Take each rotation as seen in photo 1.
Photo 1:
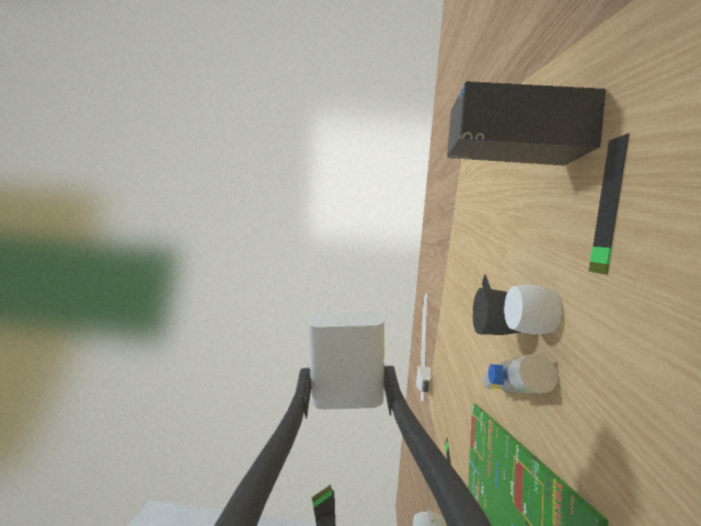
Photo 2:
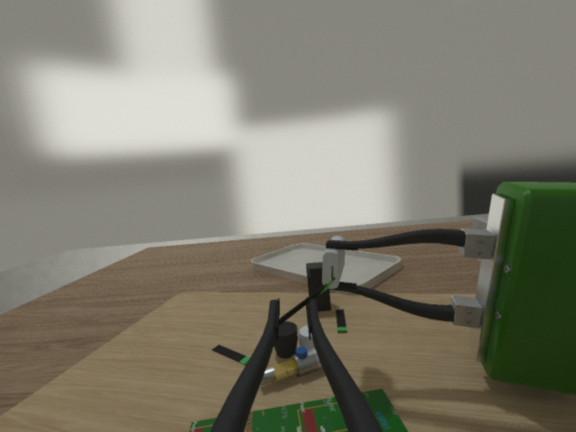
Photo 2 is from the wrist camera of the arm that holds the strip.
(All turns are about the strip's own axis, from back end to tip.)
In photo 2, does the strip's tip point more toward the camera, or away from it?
Away
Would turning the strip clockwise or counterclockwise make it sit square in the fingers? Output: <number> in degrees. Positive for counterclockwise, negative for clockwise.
-32
